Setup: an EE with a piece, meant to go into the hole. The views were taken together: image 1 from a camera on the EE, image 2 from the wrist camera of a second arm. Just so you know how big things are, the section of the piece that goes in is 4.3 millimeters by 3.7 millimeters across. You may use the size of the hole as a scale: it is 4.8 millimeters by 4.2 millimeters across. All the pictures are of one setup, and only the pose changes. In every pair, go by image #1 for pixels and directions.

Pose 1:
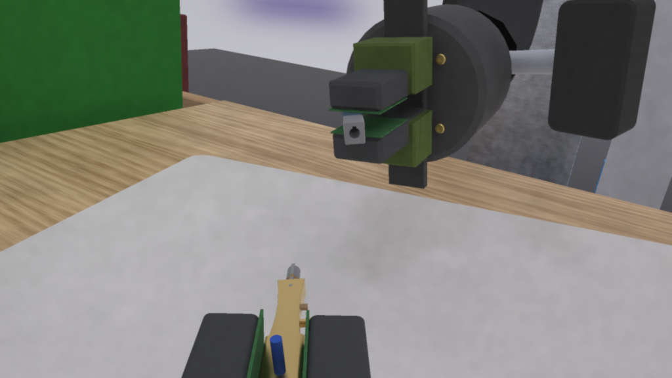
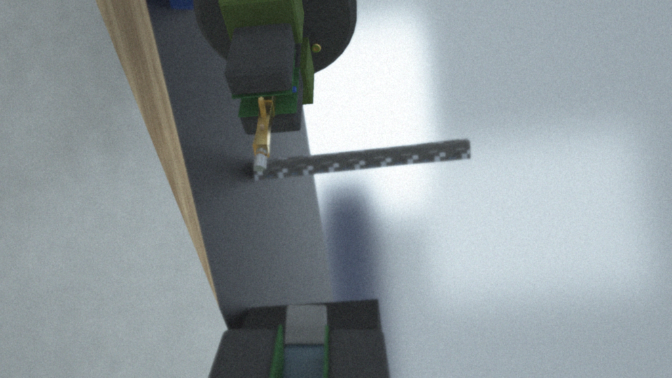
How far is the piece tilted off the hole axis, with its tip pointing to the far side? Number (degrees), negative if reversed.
0

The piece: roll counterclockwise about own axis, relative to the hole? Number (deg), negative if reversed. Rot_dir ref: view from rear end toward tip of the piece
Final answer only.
-1

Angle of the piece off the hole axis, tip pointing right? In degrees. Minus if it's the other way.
0

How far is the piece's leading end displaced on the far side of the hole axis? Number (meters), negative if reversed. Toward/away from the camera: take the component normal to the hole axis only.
0.0217
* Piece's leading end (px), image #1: (293, 270)
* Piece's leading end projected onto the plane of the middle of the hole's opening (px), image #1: (303, 185)

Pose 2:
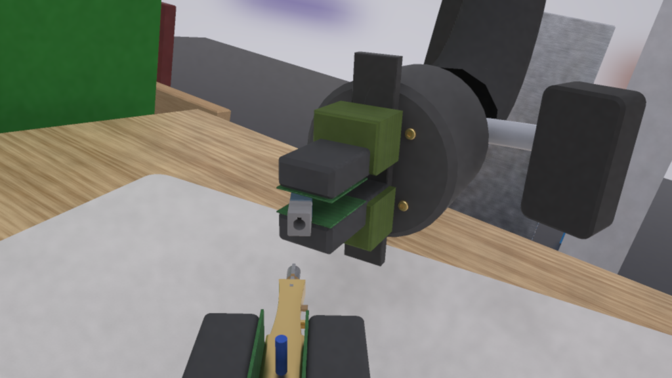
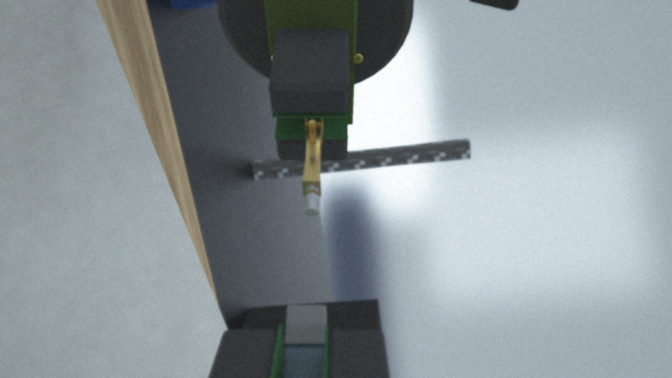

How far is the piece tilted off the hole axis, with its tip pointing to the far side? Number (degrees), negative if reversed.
0

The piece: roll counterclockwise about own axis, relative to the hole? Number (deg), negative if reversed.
0

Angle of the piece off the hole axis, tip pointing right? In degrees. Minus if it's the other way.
0

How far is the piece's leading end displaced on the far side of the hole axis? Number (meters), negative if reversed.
0.0000
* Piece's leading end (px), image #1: (294, 270)
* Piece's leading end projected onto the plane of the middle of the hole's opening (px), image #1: (299, 224)

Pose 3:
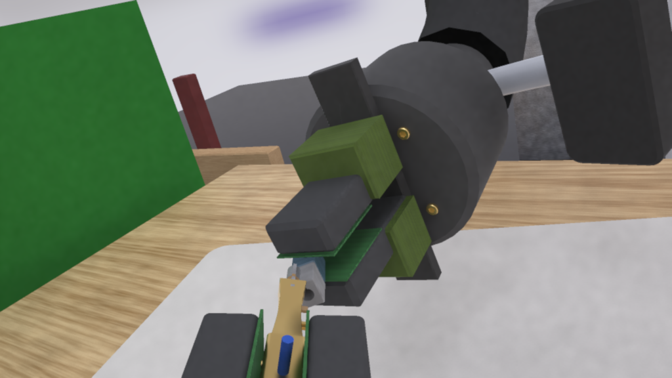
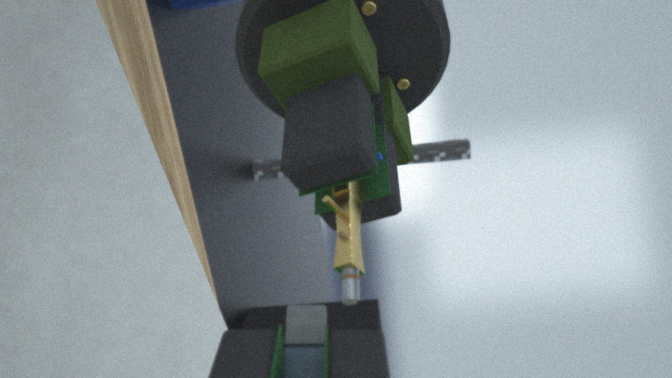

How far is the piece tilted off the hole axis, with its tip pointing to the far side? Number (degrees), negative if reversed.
0

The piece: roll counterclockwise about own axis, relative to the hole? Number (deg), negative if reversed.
-31

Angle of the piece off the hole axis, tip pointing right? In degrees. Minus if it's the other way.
0

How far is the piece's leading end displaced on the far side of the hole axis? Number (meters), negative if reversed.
-0.0093
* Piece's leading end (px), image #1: (294, 270)
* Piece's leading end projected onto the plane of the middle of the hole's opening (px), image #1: (294, 266)

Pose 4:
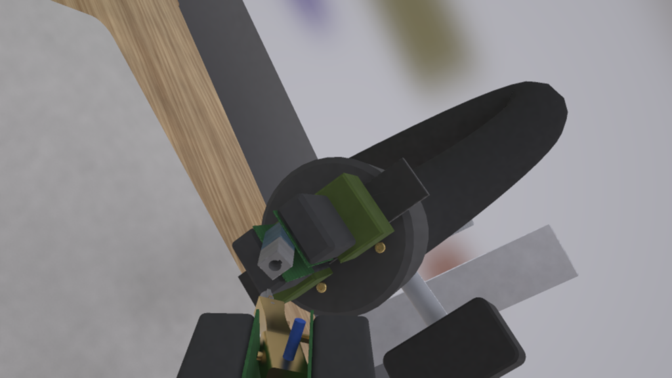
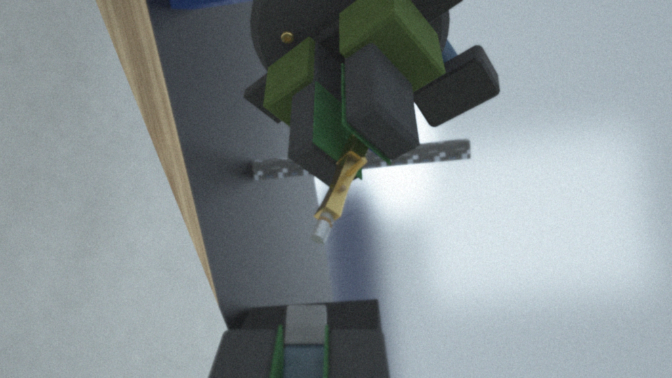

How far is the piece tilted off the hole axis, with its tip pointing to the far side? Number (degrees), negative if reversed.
16

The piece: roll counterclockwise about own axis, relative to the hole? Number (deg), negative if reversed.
32

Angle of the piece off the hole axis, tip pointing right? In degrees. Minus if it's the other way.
-9

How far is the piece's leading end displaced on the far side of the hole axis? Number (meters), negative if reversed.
-0.0029
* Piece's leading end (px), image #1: (266, 296)
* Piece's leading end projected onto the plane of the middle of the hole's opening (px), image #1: (273, 257)
